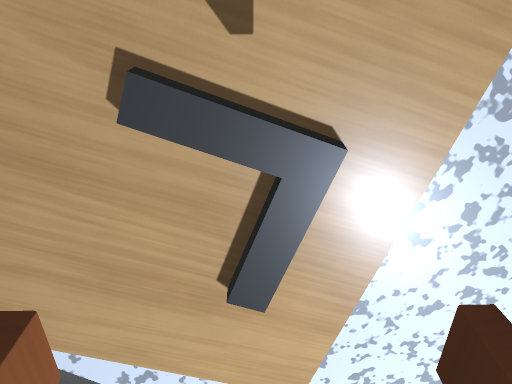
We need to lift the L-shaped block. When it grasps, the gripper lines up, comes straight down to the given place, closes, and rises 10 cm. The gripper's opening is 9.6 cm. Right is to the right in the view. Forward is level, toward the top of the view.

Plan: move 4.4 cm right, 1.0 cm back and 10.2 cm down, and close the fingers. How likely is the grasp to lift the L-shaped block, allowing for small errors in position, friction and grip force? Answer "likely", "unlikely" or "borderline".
likely
